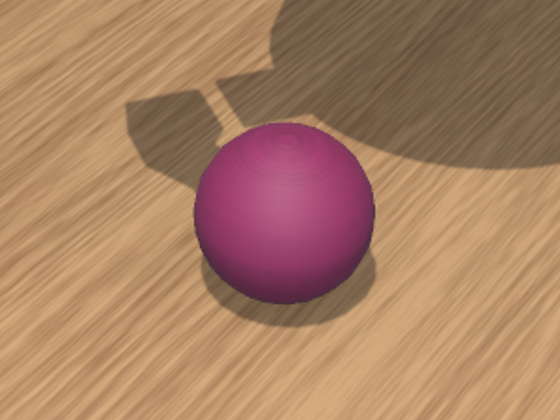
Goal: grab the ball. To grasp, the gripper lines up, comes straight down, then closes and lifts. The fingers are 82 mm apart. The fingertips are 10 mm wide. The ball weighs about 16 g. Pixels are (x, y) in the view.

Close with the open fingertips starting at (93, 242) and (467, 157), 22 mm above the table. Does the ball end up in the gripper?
Yes
